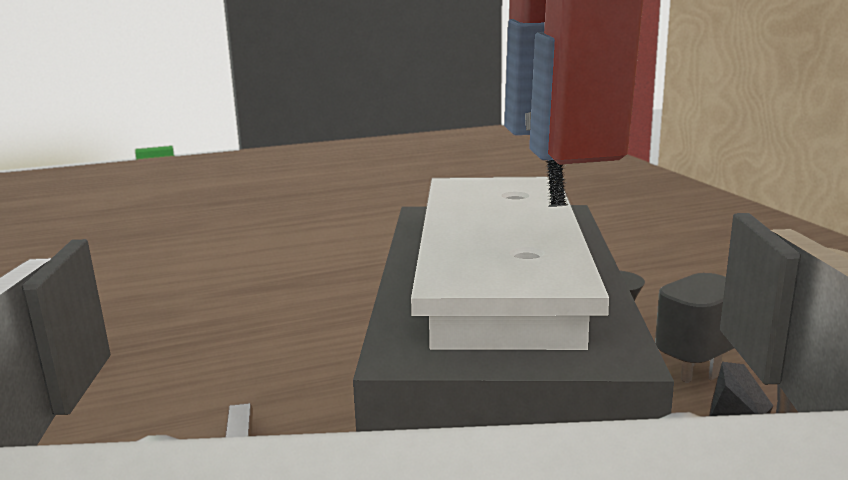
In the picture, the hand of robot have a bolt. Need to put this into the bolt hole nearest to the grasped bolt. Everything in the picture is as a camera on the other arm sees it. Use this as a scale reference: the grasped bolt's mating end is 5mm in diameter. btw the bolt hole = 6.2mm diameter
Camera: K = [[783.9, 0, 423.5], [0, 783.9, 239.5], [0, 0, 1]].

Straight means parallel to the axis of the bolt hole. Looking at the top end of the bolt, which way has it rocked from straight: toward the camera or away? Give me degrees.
Away from the camera, 14.6°
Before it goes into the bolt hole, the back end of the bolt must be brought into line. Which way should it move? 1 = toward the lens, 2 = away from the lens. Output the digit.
1
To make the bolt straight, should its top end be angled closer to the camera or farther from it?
It should be angled closer to the camera.
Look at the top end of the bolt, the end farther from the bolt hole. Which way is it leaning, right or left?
Left
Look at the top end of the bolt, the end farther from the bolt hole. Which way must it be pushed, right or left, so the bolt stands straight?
Right
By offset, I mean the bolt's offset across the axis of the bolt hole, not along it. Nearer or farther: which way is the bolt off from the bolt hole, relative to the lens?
Farther
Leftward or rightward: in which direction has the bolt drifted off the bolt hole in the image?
Rightward
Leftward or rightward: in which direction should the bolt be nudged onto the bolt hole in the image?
Leftward
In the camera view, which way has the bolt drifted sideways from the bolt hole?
To the right
